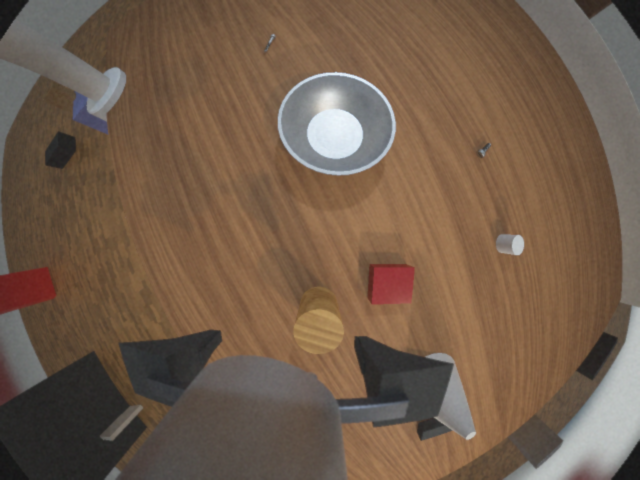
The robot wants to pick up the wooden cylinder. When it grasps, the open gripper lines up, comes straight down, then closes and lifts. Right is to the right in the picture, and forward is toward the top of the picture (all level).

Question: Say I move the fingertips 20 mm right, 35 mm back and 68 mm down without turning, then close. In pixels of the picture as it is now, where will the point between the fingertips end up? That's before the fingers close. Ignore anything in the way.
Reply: (318, 341)

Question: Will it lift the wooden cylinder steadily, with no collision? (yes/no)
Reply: no

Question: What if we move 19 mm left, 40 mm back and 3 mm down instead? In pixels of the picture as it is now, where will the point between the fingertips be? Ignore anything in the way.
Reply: (262, 386)

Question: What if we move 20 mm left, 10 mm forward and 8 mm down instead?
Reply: (254, 320)
